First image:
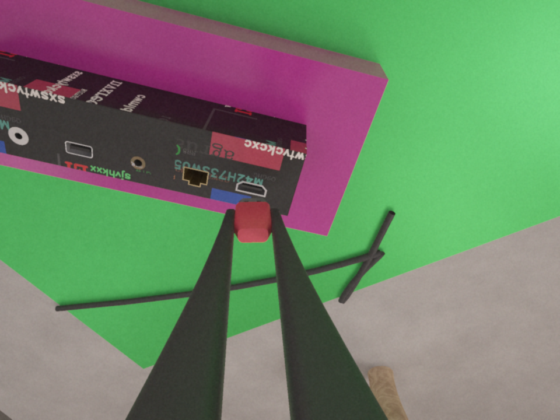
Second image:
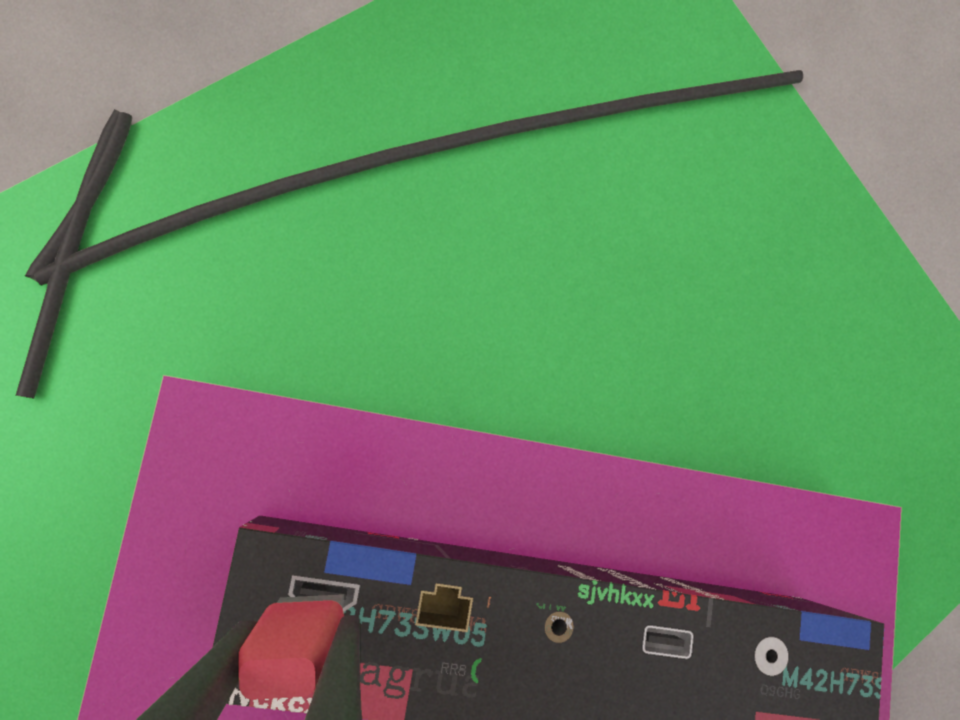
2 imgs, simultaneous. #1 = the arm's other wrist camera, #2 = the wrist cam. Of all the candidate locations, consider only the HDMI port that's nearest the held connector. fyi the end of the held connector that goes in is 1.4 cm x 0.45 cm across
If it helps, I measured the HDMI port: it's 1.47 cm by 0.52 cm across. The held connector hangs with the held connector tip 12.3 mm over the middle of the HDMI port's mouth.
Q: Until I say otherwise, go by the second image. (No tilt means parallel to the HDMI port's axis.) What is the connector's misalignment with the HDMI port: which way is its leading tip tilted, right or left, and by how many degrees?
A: Right, 6 degrees
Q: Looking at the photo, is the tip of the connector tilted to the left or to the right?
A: To the right.
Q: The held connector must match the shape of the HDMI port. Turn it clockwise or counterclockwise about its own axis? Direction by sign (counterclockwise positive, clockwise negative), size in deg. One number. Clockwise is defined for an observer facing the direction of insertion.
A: -12
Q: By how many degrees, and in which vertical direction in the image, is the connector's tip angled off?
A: 9° up
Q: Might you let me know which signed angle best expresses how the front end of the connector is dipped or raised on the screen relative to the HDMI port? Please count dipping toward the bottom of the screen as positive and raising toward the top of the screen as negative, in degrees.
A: -9°
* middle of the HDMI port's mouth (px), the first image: (251, 188)
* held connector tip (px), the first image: (252, 201)
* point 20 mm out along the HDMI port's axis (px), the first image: (247, 210)
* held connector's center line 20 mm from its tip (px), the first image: (252, 220)
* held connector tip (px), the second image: (312, 605)
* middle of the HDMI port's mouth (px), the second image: (323, 594)
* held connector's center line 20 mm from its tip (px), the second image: (293, 643)
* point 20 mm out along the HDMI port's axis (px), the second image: (319, 612)
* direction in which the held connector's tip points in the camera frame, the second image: [-0.07, -0.01, 1.00]
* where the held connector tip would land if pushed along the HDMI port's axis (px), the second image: (315, 594)
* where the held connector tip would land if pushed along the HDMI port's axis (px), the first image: (255, 188)
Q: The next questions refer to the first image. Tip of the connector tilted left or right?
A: Left
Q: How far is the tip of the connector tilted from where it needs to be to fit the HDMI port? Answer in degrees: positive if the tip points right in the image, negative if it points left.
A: -5°
